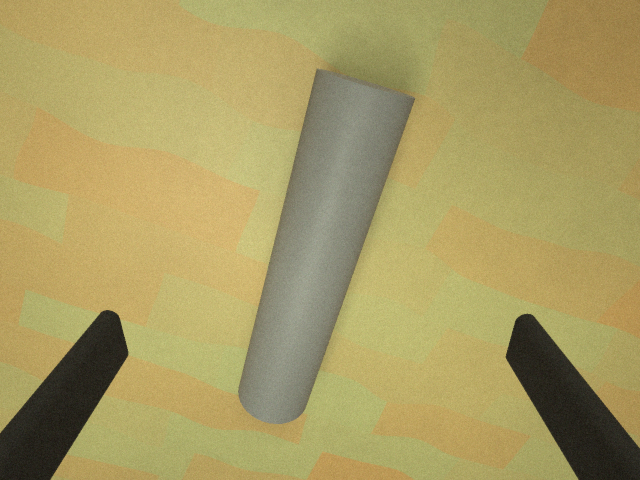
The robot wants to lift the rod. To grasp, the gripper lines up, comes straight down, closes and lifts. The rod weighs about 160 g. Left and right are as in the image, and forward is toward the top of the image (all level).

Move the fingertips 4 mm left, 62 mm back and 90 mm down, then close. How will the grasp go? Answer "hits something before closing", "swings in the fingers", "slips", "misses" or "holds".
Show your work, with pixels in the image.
Open fingertips: (221, 316) and (401, 318)
Their height above the table: 7 mm
Way in: clear.
The fingers overlap it by 30 mm from their tips.
Width at the pads: 34 mm
Once gripped, the pads press on it head-on.
Weight: about 160 g
Center of mass: (311, 267), 37 mm horizontally from the middle of where it's gripped
The pads can hold that.
Answer: holds

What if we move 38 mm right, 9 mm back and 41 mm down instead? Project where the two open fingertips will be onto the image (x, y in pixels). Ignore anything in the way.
(293, 277) and (560, 279)

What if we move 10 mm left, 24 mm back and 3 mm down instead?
(114, 394) and (450, 396)

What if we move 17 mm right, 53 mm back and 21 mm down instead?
(232, 415) and (499, 417)

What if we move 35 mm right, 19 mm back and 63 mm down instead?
(290, 270) and (518, 272)
